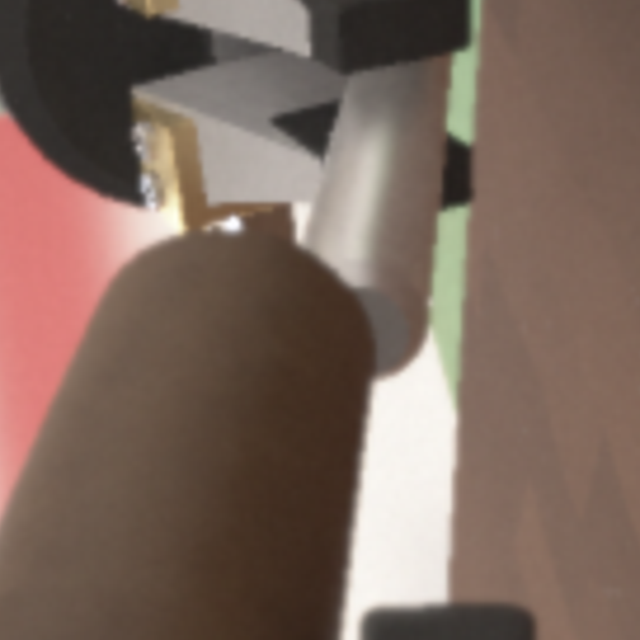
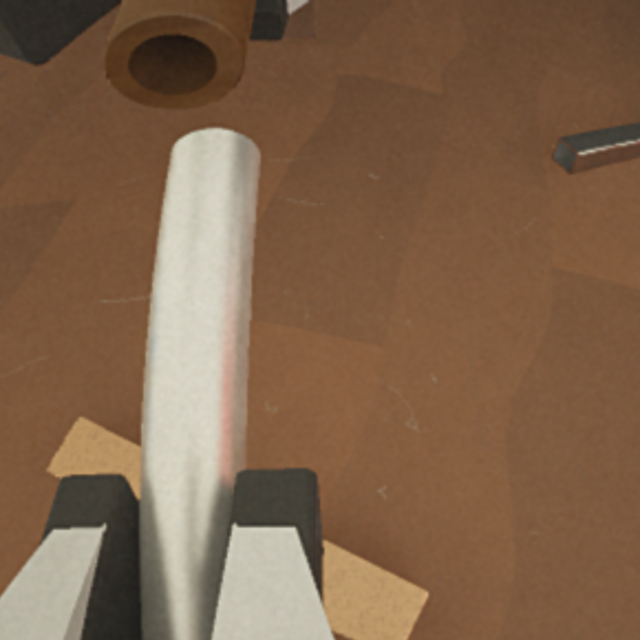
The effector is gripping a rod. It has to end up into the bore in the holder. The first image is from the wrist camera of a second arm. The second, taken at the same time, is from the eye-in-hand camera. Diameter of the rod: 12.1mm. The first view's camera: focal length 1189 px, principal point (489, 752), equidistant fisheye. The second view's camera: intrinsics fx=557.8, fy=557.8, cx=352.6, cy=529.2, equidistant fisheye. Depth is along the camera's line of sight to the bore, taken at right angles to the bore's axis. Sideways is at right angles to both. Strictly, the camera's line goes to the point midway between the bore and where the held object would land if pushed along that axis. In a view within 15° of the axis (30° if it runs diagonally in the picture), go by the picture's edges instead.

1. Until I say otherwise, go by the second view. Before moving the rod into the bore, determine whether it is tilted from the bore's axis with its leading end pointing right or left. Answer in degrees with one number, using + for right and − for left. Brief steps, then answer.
Leading end at (216, 148)
50 mm back along its center line: (192, 516)
If it were straight, that would be at (190, 516)
The difference has a component of 2.0 px right
At about 8.76 px/mm, that's 2.0 / 8.76 = 0.2 mm
Its tail end leans asin(0.2 / 50) = 0° that way
Answer: 0
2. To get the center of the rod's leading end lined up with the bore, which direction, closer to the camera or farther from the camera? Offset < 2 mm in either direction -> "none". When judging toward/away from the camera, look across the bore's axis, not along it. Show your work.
The second view: leading end at (216, 148), bore at (172, 66)
The first view: leading end at (352, 333), bore at (232, 351)
Let g be the gap along the axis, d the offset away from the second view's camera, and s the offset to the right in the second view
s ≈ 8.3 mm
In the second view it looks 10.8 mm out along the axis: 0.67 g + 0.74 d - 0.05 s = 10.8
In the first view it looks 8.8 mm across the axis (right is positive): 0.74 d + 0.67 s = 8.8
Solving: g = 11.9 mm, d = 4.4 mm
Answer: Closer
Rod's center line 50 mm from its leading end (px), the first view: (395, 111)
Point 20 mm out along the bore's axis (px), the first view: (273, 223)
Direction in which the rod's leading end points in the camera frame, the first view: [0.00, 0.79, -0.62]
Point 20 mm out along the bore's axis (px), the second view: (149, 169)
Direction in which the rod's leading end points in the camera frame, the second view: [-0.01, -1.00, 0.02]
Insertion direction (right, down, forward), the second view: [0.00, -1.00, 0.02]
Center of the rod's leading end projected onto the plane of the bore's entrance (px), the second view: (225, 91)
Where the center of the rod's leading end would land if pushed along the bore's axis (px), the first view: (338, 420)
